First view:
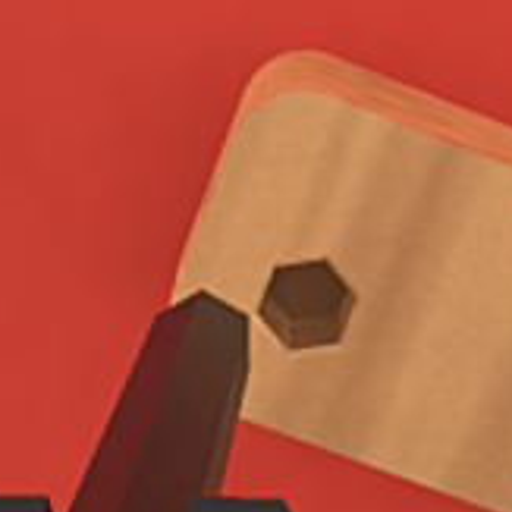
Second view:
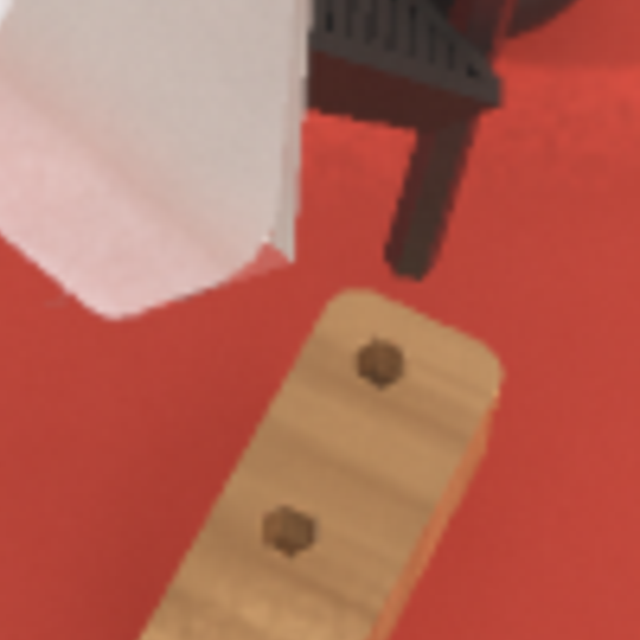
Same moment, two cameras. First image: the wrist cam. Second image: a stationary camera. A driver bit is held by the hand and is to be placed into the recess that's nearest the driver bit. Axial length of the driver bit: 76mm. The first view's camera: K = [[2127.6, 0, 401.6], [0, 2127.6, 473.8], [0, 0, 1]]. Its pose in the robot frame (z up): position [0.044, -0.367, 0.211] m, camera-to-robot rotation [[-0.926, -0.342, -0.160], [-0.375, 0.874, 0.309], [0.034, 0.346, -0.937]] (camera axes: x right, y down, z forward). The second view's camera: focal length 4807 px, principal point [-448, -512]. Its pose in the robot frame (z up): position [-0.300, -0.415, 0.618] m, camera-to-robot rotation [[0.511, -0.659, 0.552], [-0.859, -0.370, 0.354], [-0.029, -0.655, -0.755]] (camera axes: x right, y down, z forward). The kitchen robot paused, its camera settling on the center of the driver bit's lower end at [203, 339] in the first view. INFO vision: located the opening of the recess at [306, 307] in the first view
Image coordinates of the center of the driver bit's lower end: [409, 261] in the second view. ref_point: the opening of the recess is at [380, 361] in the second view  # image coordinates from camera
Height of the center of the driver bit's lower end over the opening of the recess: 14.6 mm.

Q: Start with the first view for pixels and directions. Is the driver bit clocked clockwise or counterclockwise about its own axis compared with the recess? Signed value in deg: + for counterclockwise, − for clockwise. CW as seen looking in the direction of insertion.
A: +21.7

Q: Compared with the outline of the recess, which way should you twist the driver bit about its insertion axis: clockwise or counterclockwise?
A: Twist it clockwise.

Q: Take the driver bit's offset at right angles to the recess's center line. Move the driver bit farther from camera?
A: Yes

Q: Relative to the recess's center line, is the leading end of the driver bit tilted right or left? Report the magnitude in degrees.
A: 1.8° right

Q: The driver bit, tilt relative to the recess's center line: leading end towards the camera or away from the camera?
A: away

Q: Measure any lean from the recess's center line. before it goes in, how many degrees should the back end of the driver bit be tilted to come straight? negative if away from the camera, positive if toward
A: -2.8°
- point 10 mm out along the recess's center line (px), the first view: [305, 346]
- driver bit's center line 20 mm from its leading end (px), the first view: [176, 422]
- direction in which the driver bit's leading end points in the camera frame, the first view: [-0.01, -0.30, 0.96]
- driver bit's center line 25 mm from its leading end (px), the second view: [440, 153]
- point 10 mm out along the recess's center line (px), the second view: [388, 322]
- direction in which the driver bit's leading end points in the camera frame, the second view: [-0.03, 0.67, 0.74]
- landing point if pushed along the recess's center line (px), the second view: [397, 320]
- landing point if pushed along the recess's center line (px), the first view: [214, 282]

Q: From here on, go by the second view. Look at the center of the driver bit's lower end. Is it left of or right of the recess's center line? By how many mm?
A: 1.1 mm right

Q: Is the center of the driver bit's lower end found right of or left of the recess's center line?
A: right
